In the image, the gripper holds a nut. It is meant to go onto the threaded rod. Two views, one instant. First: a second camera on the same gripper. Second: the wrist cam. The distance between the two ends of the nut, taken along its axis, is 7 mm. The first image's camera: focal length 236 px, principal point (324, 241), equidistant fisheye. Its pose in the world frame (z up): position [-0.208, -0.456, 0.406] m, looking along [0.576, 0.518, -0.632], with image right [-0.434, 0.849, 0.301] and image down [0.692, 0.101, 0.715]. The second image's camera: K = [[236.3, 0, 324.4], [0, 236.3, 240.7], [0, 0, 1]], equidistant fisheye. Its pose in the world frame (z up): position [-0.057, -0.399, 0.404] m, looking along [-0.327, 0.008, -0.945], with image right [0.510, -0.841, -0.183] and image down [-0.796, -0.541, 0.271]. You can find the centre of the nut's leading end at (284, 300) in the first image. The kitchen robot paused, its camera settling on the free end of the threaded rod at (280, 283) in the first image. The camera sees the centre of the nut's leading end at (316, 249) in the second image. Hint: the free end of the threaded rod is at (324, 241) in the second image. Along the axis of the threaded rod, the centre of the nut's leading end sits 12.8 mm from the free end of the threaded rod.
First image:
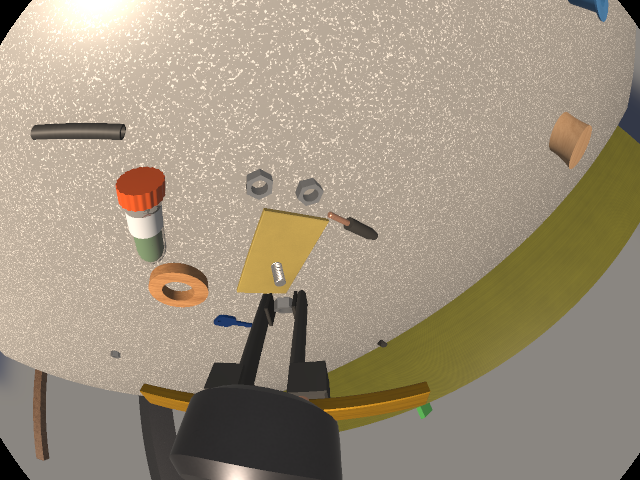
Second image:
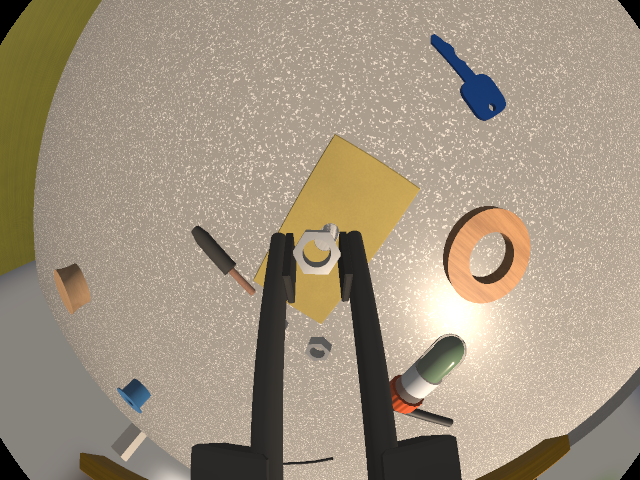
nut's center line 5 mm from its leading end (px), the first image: (284, 307)
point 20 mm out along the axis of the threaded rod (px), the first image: (286, 309)
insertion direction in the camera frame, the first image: [-0.30, -0.71, 0.63]
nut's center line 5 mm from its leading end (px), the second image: (316, 252)
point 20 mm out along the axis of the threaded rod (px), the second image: (311, 259)
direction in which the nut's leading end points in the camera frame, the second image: [-0.04, -0.15, 0.99]
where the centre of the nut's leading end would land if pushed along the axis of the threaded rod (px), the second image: (324, 239)
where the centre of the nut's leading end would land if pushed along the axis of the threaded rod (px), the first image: (280, 284)
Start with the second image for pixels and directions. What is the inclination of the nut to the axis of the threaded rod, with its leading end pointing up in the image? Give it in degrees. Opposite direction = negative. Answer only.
-7
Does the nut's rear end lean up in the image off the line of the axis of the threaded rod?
yes
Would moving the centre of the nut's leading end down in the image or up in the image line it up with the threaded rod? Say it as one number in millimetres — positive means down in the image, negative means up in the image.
+0.9
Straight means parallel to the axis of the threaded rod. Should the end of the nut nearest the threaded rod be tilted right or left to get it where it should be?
right
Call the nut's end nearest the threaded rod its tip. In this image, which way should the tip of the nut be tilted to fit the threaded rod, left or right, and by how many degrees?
Right, 13 degrees
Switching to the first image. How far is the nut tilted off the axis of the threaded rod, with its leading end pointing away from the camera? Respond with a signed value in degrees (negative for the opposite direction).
-9
